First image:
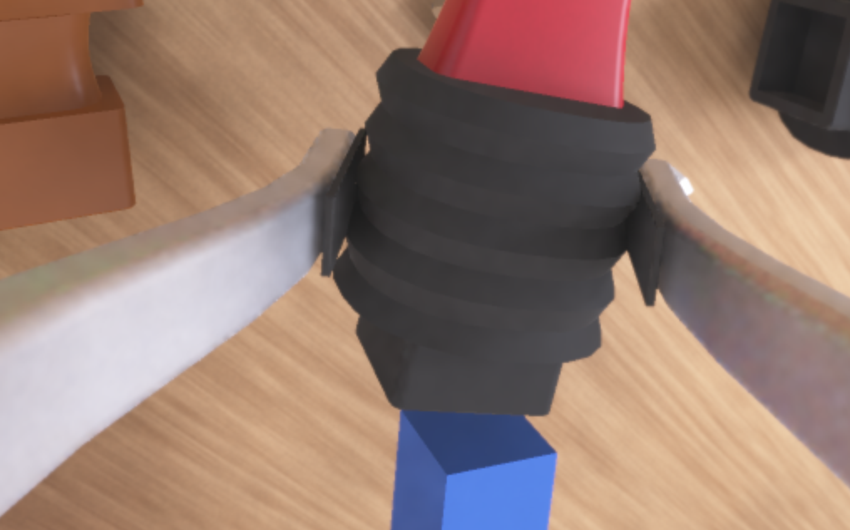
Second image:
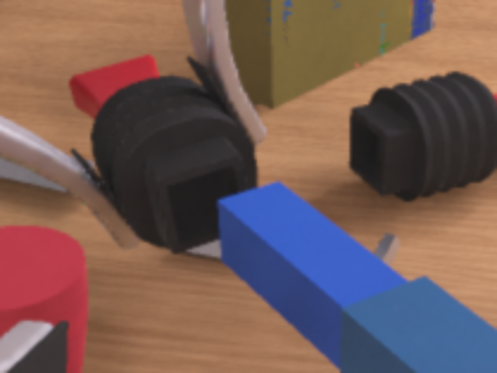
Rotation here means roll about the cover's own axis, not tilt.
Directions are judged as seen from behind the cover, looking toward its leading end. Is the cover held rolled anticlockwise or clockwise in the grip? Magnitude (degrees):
anticlockwise, 20.1°

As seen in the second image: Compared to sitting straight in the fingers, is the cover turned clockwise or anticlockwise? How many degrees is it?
clockwise, 20.1°
